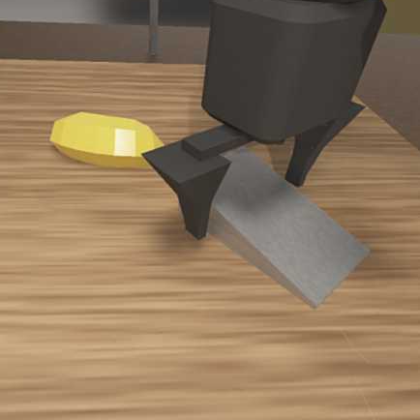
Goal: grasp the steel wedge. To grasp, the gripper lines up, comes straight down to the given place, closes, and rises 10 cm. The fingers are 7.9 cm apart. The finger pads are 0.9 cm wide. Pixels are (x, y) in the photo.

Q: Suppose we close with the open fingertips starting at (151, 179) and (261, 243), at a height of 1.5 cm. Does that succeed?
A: No
